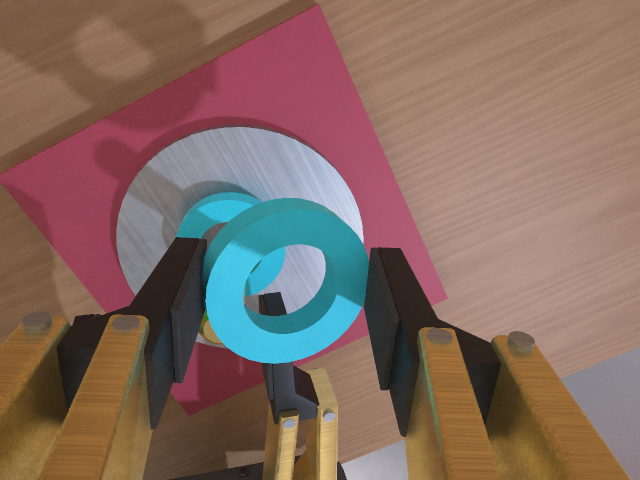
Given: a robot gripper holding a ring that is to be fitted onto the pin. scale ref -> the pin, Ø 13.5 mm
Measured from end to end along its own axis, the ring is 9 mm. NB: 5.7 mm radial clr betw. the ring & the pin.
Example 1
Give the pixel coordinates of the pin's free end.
[219, 329]

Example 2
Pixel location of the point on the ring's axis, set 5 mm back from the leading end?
[287, 283]

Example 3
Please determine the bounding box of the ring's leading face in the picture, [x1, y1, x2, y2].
[200, 197, 355, 343]

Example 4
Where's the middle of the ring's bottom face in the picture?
[281, 274]

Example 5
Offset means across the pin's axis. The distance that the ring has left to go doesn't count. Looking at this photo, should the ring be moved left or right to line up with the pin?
It should be moved left.

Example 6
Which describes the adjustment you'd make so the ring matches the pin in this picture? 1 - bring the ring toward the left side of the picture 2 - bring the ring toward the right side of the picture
1

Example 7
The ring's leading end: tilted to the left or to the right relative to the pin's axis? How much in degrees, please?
Left, 15.3 deg

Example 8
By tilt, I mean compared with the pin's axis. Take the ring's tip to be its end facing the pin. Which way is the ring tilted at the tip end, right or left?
Left

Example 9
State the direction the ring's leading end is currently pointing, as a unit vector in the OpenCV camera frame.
[-0.35, -0.38, 0.85]

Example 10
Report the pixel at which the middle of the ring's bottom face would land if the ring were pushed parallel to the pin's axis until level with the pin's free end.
[280, 256]

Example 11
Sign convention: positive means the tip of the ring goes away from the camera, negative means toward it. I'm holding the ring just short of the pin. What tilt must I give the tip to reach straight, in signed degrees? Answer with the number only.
-2.2

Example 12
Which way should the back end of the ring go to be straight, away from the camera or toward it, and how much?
Away from the camera, 2.2 degrees.

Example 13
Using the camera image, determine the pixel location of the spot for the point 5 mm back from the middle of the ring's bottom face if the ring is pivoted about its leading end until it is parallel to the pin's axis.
[282, 283]

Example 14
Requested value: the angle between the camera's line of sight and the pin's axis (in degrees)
34.3 deg

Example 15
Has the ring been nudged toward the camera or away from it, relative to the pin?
Toward it

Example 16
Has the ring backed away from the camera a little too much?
No
